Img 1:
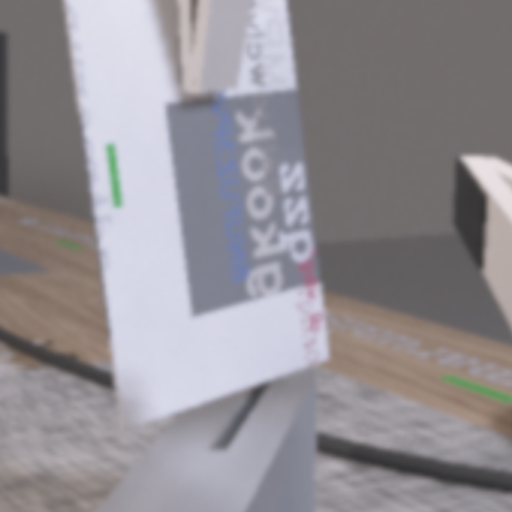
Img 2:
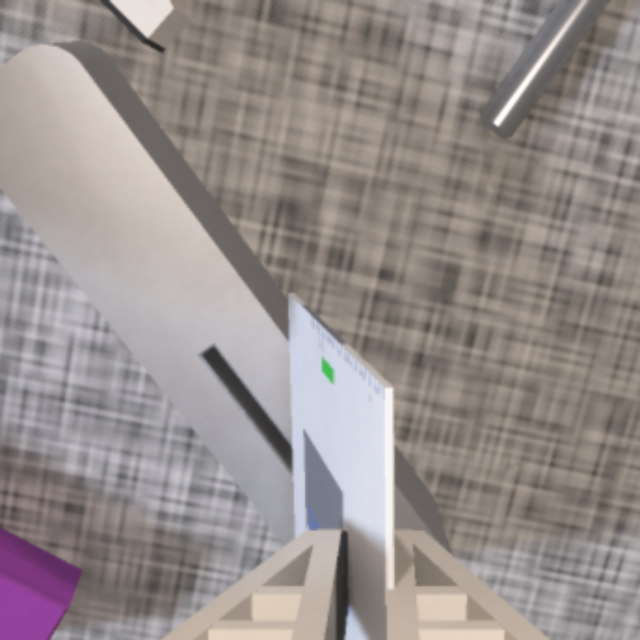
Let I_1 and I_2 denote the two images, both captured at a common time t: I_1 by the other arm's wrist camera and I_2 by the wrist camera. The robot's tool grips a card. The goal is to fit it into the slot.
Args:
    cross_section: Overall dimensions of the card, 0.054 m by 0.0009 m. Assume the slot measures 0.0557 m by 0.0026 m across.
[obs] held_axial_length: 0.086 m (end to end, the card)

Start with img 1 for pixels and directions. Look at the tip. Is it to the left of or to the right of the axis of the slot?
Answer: left
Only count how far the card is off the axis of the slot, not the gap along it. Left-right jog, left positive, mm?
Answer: -2.7 mm
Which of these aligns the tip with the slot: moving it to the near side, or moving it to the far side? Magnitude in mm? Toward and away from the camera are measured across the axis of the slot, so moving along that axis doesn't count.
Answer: far side, 5.5 mm
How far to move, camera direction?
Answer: 5.5 mm away from the camera.
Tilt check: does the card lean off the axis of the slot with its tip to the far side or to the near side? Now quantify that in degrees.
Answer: near side, 2°
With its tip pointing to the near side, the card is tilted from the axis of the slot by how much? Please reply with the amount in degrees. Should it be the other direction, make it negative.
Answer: +2
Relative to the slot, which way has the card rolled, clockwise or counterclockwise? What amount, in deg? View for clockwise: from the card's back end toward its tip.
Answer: clockwise, 35°
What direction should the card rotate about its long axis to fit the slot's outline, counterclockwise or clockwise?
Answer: counterclockwise
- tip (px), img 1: (233, 392)
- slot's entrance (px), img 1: (247, 406)
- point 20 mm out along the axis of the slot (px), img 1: (248, 304)
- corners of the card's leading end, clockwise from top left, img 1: (127, 428), (321, 360), (324, 361), (130, 429)
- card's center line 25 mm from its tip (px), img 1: (217, 262)
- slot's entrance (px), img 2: (307, 480)
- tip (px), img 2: (295, 456)
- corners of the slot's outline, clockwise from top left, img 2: (201, 355), (213, 346), (406, 595), (394, 603)
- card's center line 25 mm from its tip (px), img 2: (315, 494)
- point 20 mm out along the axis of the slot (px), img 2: (310, 520)
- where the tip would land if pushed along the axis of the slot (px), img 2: (295, 448)
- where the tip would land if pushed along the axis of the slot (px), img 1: (233, 413)
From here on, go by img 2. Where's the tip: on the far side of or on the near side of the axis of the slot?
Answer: near side
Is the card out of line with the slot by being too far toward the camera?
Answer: Yes
